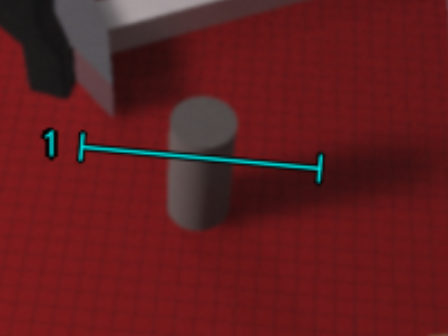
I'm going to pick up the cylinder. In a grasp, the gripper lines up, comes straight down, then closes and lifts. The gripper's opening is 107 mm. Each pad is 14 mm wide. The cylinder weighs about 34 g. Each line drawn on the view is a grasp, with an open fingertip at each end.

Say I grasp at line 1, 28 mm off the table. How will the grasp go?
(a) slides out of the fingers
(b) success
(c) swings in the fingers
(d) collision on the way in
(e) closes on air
b
